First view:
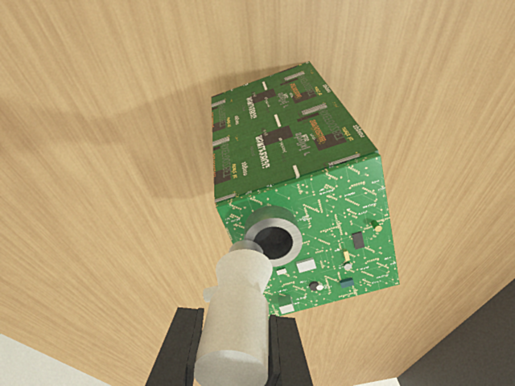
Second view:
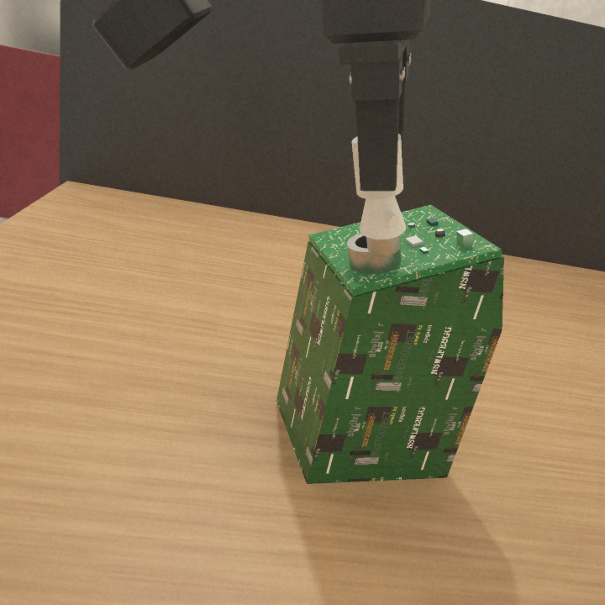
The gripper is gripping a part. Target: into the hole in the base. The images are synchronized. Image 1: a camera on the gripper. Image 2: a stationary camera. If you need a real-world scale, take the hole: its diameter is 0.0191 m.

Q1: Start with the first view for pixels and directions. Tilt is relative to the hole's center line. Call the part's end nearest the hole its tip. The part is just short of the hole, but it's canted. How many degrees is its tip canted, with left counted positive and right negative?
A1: -4.1°
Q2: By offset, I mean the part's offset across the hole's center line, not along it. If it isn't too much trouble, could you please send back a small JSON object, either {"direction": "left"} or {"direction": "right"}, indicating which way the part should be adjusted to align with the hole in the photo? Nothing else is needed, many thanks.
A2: {"direction": "right"}
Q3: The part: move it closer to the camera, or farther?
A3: Closer
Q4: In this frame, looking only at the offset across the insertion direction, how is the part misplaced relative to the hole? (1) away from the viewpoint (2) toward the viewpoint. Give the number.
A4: 1
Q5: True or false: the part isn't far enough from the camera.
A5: False
